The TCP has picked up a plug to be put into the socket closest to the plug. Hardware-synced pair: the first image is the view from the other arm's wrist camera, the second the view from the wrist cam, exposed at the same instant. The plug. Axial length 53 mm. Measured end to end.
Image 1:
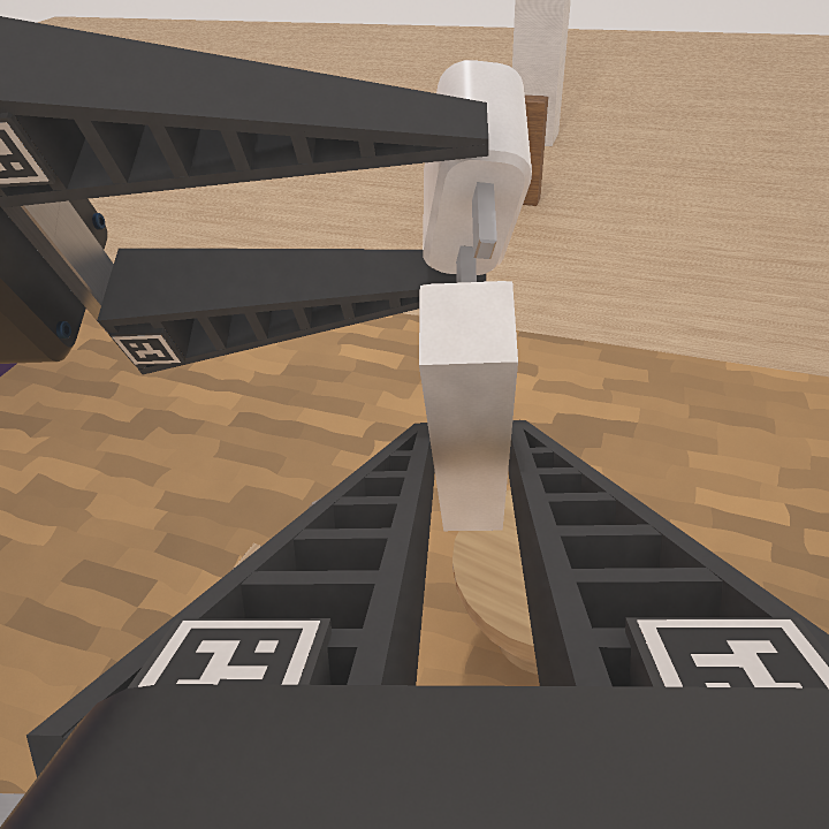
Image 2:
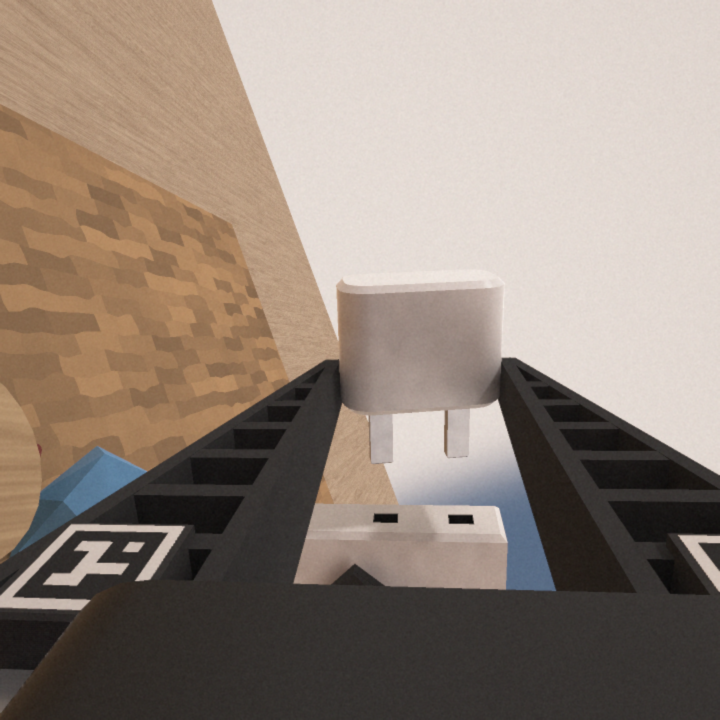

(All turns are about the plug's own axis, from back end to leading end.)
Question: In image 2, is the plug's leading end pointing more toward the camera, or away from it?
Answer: away

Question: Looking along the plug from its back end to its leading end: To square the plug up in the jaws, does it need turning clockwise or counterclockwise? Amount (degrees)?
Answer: 12 degrees clockwise

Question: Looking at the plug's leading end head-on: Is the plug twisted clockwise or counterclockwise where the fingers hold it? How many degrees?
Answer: 12 degrees clockwise
